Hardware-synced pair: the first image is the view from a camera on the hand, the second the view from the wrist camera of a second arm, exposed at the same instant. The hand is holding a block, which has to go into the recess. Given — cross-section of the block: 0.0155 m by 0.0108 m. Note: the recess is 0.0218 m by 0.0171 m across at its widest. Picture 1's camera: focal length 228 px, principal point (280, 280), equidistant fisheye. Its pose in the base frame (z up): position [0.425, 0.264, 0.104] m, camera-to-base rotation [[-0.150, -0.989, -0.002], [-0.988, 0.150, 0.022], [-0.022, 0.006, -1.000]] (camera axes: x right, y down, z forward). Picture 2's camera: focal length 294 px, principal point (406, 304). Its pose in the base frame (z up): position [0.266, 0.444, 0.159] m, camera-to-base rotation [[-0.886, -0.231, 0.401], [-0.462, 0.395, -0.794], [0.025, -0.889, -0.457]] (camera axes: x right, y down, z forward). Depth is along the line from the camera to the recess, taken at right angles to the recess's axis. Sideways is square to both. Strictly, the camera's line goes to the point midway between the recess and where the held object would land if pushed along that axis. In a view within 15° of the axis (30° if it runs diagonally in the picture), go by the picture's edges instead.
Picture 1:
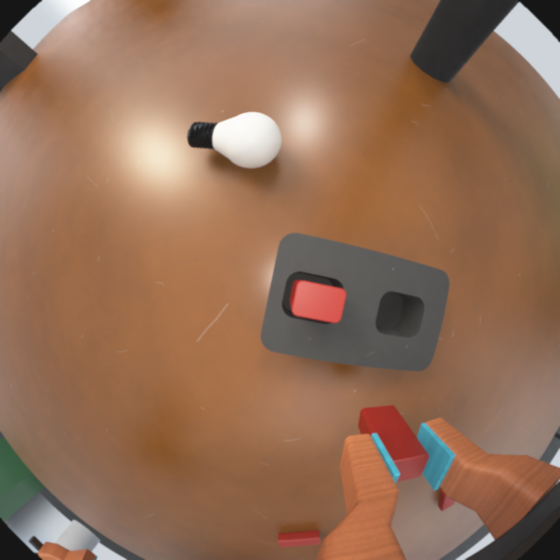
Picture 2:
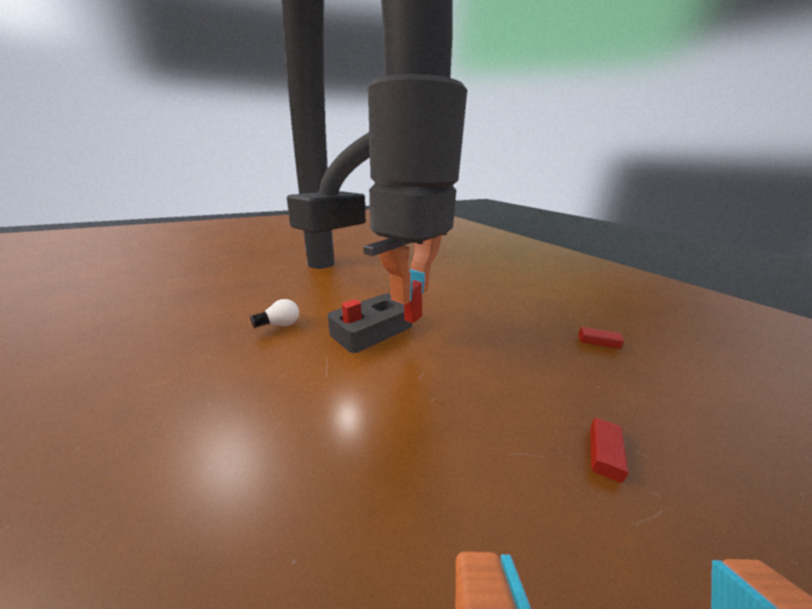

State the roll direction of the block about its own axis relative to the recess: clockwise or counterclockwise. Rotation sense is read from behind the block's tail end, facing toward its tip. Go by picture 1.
Counterclockwise

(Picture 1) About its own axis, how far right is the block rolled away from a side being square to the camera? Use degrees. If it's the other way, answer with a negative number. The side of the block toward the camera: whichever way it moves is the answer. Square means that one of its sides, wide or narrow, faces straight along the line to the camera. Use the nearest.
30

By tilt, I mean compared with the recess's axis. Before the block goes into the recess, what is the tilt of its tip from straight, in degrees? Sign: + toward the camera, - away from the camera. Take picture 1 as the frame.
-5°

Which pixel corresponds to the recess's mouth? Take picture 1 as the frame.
(401, 315)

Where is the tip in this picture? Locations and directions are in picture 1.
(376, 416)

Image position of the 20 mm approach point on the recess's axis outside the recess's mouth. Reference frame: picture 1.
(429, 324)

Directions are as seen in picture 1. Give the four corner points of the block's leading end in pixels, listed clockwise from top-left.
(360, 407), (395, 404), (391, 424), (357, 428)

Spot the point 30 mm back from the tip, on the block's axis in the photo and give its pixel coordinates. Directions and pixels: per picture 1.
(400, 462)

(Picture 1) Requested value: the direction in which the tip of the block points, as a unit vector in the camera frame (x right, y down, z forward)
[0.11, 0.02, 0.99]

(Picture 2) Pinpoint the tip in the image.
(413, 317)

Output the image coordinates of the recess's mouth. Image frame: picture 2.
(383, 305)

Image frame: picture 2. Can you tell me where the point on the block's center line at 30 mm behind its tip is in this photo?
(412, 288)

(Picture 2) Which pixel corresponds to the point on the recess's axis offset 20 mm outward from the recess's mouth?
(383, 287)

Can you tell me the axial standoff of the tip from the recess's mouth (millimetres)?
4.7 mm

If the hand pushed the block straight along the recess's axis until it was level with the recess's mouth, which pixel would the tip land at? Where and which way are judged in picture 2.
(413, 322)

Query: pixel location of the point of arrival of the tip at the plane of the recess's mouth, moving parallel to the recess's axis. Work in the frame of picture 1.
(372, 411)
